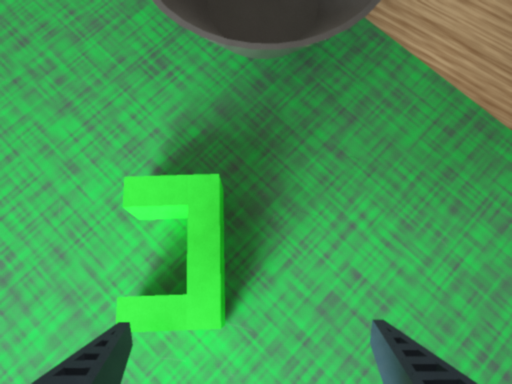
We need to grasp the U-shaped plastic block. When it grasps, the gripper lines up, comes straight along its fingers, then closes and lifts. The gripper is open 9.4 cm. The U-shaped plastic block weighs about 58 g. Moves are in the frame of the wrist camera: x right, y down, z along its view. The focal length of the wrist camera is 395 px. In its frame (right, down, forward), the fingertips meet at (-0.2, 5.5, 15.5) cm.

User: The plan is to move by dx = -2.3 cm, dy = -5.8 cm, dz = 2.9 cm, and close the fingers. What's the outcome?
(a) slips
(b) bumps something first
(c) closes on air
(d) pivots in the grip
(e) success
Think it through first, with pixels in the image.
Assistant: Open fingertips: (101, 186) and (303, 185)
Their height above the table: 4.3 cm
Way in: clear.
Between the pads: nothing. They close 1.1 cm short of it.
Answer: c

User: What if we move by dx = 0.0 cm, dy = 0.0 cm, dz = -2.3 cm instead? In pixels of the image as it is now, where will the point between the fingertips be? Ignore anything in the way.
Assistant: (250, 356)

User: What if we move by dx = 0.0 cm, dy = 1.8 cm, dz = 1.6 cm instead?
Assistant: (252, 359)
